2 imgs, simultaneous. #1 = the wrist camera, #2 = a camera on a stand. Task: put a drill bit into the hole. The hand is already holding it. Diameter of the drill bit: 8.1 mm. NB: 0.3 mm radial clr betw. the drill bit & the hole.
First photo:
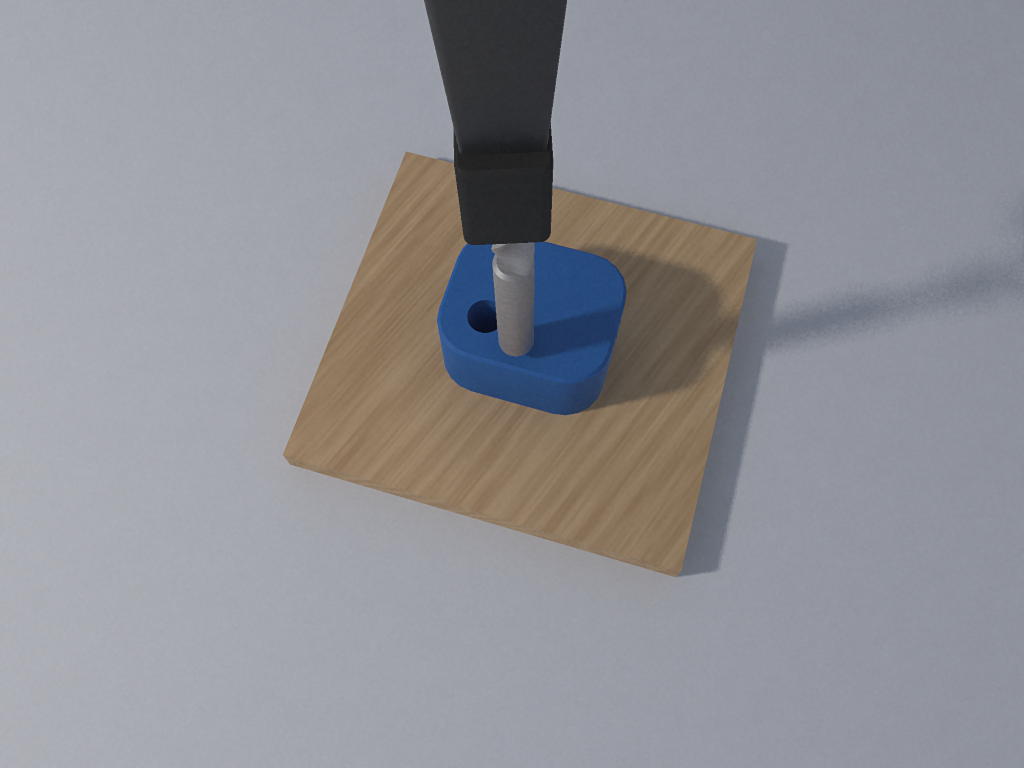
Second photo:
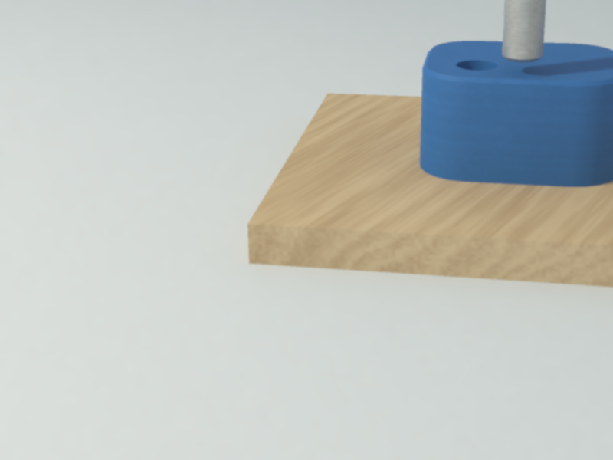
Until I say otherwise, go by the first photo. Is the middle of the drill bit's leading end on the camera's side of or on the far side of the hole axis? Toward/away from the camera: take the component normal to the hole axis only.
camera's side
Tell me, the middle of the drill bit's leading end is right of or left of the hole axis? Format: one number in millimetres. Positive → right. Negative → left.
7
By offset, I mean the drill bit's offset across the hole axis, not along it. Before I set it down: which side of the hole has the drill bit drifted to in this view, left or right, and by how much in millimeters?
Right, 7 millimeters
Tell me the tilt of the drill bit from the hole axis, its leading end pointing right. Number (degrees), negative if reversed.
1
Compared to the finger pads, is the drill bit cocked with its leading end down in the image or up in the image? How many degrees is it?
0 deg
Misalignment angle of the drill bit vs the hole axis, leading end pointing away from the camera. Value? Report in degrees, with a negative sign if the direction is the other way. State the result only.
0
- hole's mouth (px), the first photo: (485, 316)
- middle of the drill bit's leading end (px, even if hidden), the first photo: (516, 341)
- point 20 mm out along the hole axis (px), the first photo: (482, 275)
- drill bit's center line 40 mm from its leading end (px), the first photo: (513, 254)
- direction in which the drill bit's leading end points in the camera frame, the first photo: [0.02, 0.37, 0.93]
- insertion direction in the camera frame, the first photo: [0.00, 0.37, 0.93]
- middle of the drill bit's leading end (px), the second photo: (522, 58)
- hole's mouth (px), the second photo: (476, 65)
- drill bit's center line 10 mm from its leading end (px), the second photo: (524, 8)
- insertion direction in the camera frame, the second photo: [0.01, 0.92, 0.39]
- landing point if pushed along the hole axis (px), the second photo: (521, 73)
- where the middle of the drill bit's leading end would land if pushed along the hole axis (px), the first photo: (516, 346)
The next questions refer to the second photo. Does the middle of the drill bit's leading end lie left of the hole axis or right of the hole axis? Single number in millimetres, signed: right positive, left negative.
9
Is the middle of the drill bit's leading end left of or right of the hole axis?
right
